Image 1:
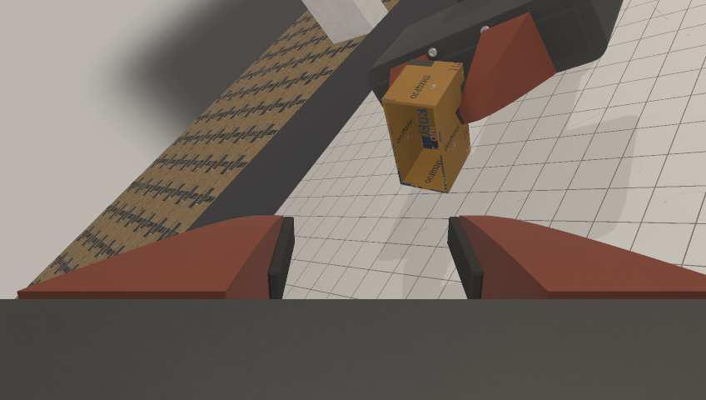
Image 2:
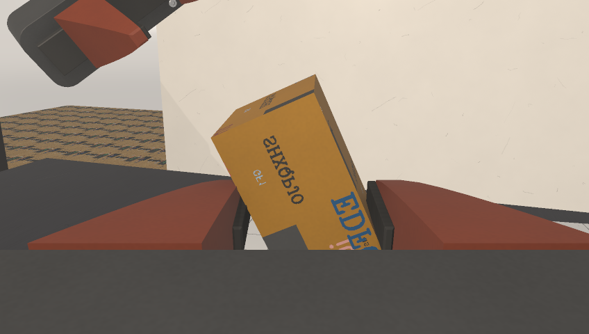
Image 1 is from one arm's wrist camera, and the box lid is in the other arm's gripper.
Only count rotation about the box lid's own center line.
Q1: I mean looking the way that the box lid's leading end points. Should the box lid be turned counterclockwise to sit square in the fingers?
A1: No
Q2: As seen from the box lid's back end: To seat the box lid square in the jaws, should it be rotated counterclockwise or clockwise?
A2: Clockwise
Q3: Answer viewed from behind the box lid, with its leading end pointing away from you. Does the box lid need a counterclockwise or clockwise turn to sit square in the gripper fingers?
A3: Clockwise
